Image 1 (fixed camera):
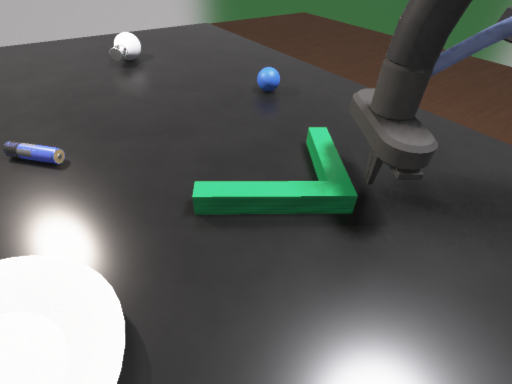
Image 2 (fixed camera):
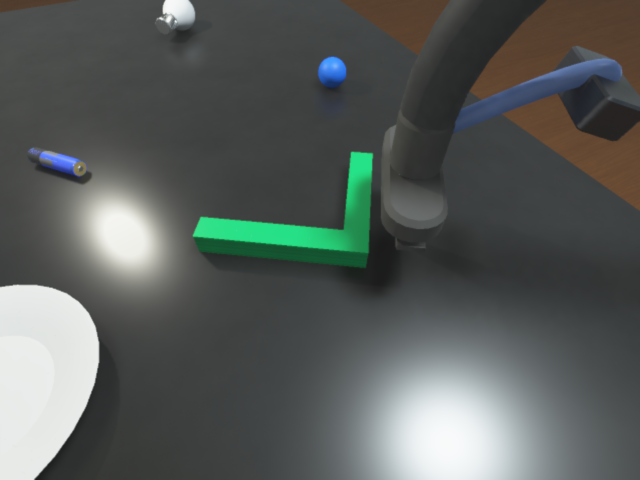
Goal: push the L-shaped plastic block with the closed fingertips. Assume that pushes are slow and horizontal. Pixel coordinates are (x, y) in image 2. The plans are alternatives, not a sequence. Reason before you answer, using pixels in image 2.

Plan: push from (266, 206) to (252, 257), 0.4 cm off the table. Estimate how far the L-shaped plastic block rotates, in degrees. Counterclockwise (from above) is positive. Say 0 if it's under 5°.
Center of mass: (316, 222)
Looking along the push, its line passes 5.5 cm right of the center of mass.
Pushing on the right turns it counterclockwise.
Answer: 18

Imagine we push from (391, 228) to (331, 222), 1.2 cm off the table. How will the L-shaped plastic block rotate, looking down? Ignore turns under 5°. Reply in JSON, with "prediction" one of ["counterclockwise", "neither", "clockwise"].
Center of mass: (316, 222)
Looking along the push, its line passes 0.1 cm right of the center of mass.
That leaves almost no lever to turn it.
Answer: {"prediction": "neither"}
